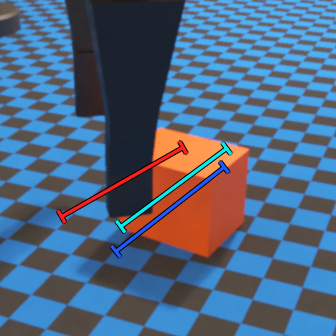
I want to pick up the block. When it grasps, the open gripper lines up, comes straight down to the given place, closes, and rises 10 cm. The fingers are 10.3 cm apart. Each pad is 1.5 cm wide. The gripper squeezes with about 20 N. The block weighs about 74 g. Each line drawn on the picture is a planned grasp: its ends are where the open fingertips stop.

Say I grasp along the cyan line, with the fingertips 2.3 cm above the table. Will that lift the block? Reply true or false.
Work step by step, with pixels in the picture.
Open fingertips: (120, 226) and (226, 148)
Way in: clear.
The fingers overlap it by 1.8 cm from their tips.
Width at the pads: 3.9 cm
Once gripped, the pads press on it head-on.
Weight: about 74 g
Center of mass: (182, 189), 0.2 cm horizontally from the middle of where it's gripped
The pads can hold that.
Answer: true
